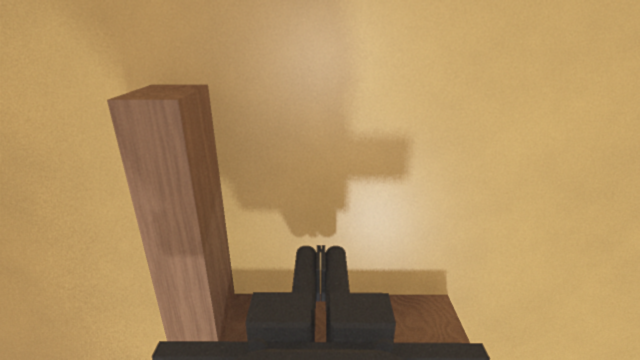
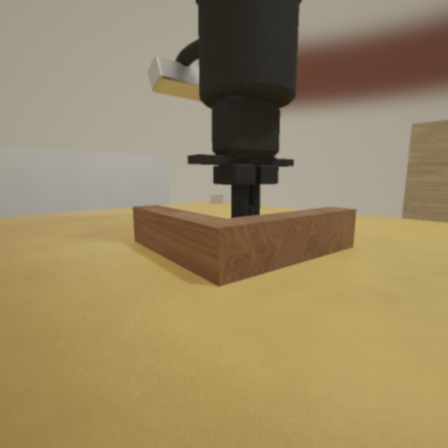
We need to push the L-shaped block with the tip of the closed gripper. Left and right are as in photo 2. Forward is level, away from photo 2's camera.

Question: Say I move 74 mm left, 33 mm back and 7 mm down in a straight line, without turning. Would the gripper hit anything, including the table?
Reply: Yes
